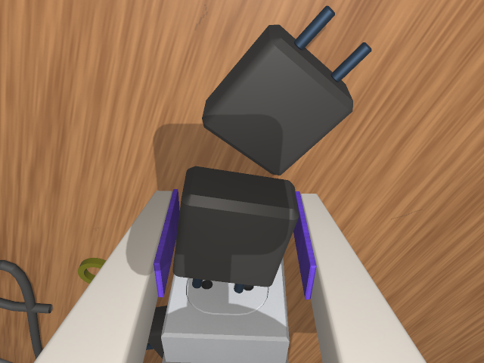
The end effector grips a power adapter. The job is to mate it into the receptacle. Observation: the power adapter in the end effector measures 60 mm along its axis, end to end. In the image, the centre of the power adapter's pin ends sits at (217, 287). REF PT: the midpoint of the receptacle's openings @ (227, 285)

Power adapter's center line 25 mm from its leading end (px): (226, 251)
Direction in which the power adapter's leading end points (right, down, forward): [-0.19, 0.77, 0.61]
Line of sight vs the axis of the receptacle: 36°
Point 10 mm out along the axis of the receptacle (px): (227, 271)
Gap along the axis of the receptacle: 2 mm
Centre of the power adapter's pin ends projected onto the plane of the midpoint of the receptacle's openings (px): (217, 290)
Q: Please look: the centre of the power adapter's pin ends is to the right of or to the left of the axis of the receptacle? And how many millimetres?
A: 5 mm left
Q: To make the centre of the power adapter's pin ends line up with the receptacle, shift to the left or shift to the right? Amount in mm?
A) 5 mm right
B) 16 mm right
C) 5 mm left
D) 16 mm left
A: A
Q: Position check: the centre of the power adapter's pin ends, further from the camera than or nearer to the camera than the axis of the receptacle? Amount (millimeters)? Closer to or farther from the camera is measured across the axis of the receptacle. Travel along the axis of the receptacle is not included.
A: 2 mm nearer
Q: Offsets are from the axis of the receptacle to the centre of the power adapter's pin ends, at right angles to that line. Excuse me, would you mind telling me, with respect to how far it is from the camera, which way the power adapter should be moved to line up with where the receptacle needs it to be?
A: Farther from the camera
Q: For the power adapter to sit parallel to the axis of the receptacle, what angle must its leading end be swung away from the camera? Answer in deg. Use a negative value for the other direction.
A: -1
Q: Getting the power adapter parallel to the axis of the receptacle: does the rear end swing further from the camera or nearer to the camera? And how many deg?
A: 1° further
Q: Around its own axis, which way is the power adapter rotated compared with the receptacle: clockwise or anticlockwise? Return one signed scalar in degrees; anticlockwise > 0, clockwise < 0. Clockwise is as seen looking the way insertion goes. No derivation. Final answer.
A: 1
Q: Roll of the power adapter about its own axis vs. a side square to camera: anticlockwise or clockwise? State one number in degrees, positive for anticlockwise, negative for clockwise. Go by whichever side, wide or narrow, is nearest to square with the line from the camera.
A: 9
